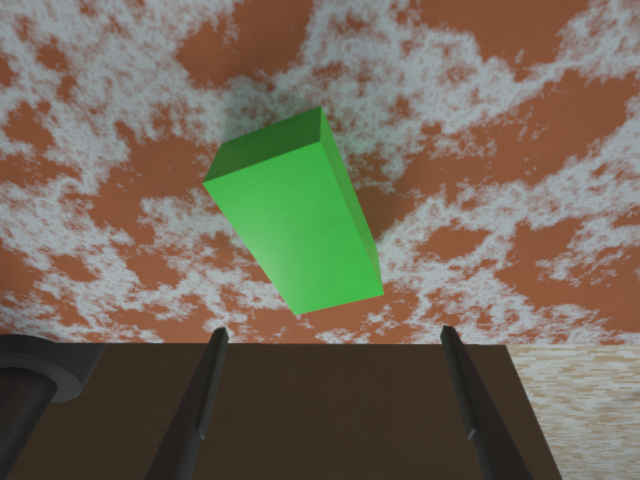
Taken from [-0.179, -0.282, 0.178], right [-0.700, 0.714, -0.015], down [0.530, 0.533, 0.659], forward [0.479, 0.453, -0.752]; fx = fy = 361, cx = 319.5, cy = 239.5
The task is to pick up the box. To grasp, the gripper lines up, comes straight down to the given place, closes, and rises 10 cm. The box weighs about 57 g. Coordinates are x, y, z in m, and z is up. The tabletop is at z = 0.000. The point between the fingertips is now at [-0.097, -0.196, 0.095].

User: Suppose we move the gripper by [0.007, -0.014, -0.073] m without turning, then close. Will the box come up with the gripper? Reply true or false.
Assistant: true

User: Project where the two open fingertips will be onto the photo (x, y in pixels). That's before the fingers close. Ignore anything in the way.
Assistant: [226, 210] and [382, 207]

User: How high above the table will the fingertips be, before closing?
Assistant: 0.023 m

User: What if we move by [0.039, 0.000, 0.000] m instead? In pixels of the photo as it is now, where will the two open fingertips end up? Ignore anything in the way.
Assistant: [177, 368] and [365, 367]

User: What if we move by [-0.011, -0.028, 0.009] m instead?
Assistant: [169, 306] and [428, 304]
